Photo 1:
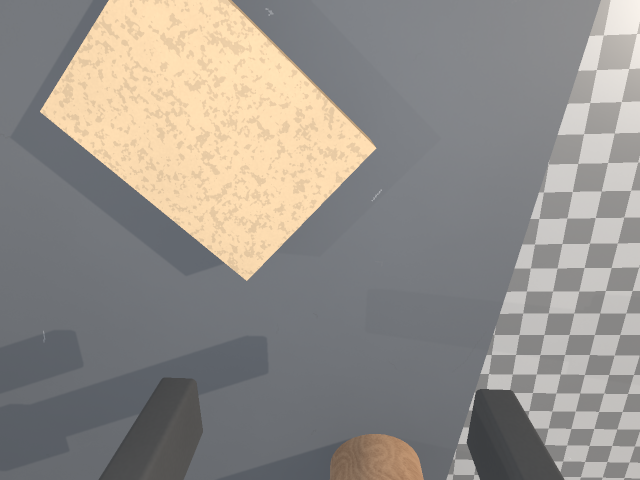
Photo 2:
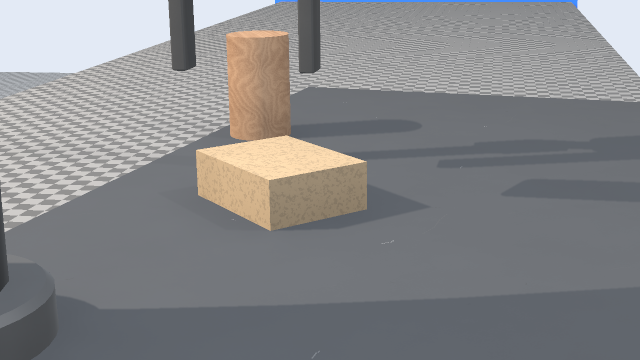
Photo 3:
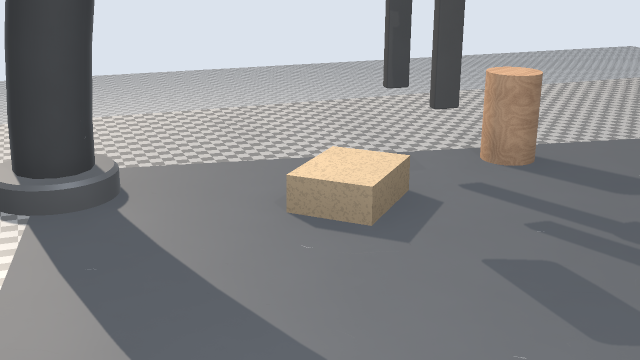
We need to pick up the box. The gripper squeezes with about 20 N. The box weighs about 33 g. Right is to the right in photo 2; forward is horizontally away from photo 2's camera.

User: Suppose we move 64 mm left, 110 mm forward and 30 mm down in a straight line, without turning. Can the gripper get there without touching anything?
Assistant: No.
